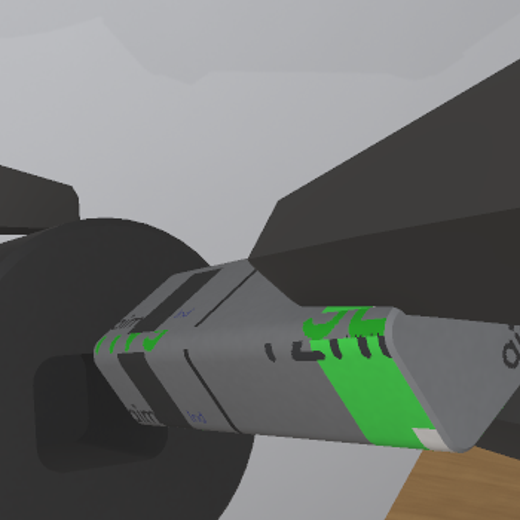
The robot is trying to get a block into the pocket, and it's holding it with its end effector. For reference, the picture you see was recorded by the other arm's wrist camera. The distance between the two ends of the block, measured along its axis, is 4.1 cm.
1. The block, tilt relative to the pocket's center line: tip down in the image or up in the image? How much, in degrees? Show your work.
Tip at [162, 347]
30 mm back along its center line: [360, 333]
If it were straight, that would be at [366, 347]
The difference has a component of 13.4 px up in the image
At about 12.18 px/mm, that's 13.4 / 12.18 = 1.1 mm
Its back end leans asin(1.1 / 30) = 2° that way, so its tip points down in the image
Answer: 2° down
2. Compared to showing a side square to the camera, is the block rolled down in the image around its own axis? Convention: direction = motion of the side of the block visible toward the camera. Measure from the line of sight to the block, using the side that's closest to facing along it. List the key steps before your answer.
Across its tip, its midline runs from [134, 307] to [188, 386]
Square to the camera, that would run from [158, 297] to [166, 397]
So it's rolled about 34° down in the image
Answer: yes
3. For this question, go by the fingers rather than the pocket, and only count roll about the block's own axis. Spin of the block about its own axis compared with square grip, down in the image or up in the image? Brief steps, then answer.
Across its tip, its midline runs from [134, 307] to [188, 386]
Square in the fingers, that would run from [124, 319] to [197, 374]
So it's rolled about 19° up in the image
Answer: up
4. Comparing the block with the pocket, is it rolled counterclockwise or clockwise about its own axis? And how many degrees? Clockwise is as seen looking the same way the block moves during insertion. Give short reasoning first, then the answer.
Across its tip, its midline runs from [134, 307] to [188, 386]
Matched to the pocket, that would run from [157, 297] to [166, 397]
So it's rolled about 34° counterclockwise
Answer: 34° counterclockwise
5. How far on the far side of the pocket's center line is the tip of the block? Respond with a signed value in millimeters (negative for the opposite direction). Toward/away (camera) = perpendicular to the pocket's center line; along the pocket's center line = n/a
1.6
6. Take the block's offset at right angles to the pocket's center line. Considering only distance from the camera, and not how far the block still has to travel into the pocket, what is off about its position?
It is too far from the camera
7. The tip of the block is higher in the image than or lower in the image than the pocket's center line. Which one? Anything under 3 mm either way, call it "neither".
higher
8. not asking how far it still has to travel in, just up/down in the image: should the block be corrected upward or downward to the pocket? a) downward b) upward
a
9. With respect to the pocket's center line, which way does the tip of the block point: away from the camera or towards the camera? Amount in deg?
1° away
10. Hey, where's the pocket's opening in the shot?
[103, 409]
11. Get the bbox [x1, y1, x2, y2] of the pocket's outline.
[31, 347, 169, 477]
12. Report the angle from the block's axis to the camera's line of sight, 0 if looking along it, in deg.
33
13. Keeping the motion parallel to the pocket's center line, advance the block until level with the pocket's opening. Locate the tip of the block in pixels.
[118, 347]
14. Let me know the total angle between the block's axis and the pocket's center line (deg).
3
